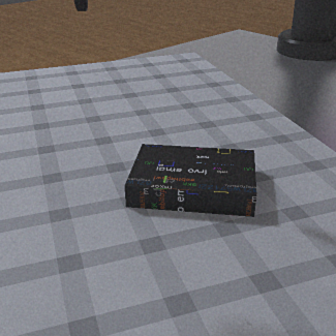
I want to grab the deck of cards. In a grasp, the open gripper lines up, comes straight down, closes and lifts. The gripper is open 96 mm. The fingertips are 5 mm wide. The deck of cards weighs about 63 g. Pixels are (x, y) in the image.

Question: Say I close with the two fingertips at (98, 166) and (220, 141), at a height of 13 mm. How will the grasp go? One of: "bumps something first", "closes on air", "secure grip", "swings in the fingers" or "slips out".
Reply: slips out
